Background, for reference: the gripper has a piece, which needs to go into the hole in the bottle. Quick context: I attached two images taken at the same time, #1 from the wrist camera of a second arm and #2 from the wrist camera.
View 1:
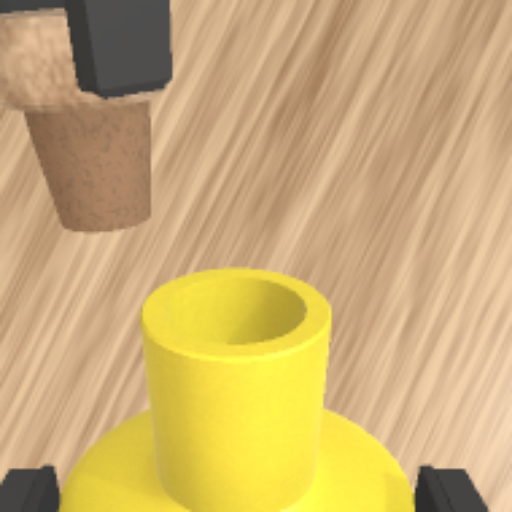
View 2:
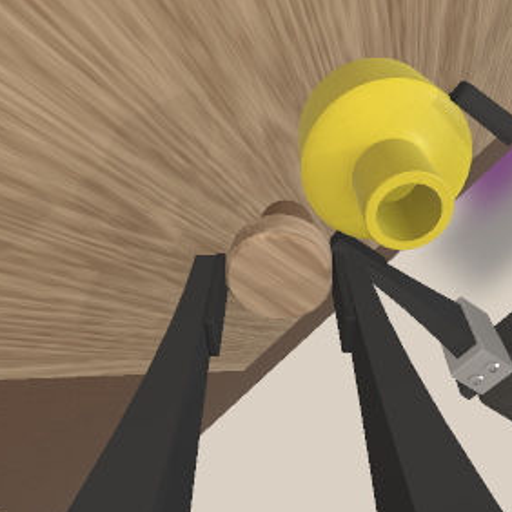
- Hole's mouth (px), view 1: (235, 308)
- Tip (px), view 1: (106, 218)
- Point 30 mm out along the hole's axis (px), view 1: (233, 18)
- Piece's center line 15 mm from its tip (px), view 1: (87, 107)
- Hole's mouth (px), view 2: (409, 213)
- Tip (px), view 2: (286, 223)
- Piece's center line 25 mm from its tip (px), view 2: (278, 278)
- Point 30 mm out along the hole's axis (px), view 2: (442, 278)
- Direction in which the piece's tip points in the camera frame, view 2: [0.05, -0.56, 0.83]
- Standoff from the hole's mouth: 2 mm
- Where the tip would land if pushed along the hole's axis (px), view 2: (286, 220)
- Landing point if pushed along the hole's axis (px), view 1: (107, 228)
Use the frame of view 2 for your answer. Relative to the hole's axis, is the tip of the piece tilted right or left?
Right
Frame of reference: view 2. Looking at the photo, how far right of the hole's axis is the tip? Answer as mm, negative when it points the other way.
-33
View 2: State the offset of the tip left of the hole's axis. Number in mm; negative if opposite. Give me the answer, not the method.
33
